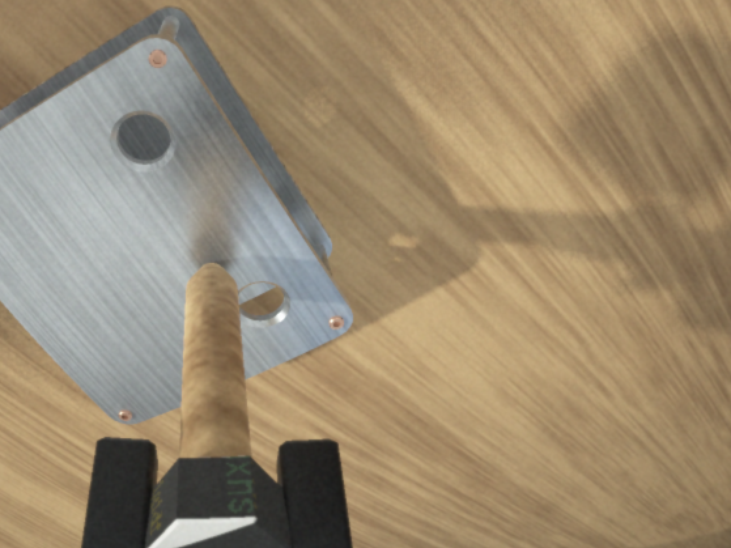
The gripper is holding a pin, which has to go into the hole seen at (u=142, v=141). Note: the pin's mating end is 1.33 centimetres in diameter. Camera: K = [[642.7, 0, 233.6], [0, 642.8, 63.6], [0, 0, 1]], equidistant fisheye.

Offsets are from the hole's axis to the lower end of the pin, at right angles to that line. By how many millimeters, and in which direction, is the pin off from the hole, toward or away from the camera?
35.1 mm away from the camera
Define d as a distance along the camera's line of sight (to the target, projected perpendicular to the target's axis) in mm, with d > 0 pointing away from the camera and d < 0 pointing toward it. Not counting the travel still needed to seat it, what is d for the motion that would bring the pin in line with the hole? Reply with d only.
-35.1
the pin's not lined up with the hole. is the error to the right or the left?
to the right
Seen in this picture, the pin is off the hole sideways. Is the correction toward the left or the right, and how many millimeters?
Toward the left, 22.0 mm
